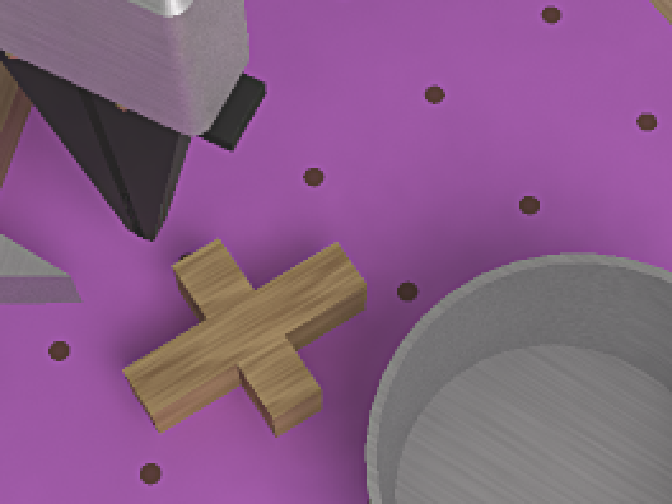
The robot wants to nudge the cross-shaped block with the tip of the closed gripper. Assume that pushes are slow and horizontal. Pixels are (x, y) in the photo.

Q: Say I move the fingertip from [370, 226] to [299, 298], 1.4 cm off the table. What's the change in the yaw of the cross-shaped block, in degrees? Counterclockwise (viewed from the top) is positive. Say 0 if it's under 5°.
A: 0
